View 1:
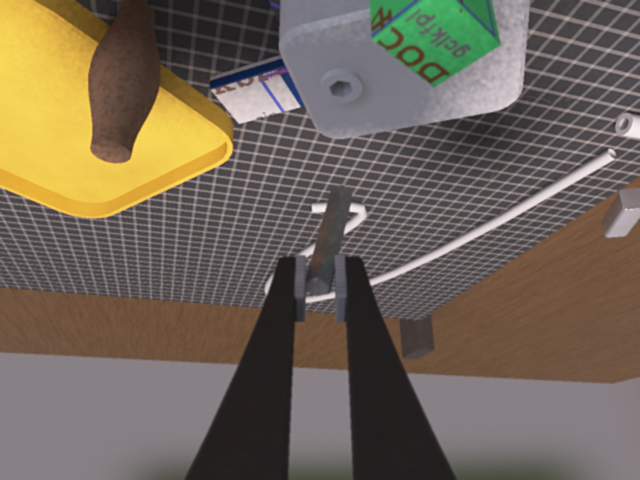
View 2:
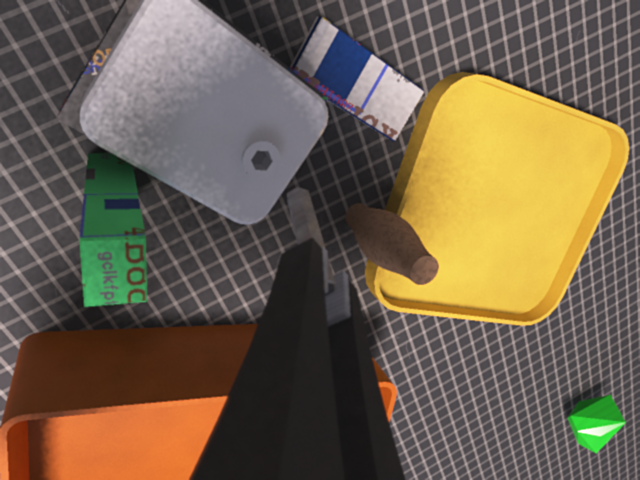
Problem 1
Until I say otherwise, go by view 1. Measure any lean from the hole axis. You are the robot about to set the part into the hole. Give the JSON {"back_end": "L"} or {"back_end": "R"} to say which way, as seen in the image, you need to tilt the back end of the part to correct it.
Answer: {"back_end": "R"}
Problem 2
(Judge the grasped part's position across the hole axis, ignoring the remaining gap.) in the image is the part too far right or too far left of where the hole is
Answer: too far left
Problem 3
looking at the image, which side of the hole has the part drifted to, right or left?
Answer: left
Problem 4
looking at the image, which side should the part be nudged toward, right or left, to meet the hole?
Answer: right
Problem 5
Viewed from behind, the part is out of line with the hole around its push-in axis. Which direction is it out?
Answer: Clockwise
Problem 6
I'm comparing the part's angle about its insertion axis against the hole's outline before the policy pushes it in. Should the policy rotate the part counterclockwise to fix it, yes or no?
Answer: Yes.
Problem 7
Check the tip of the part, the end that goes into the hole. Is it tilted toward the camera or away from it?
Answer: Away from it
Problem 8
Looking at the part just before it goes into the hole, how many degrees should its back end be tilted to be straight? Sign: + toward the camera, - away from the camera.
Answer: -19.4°
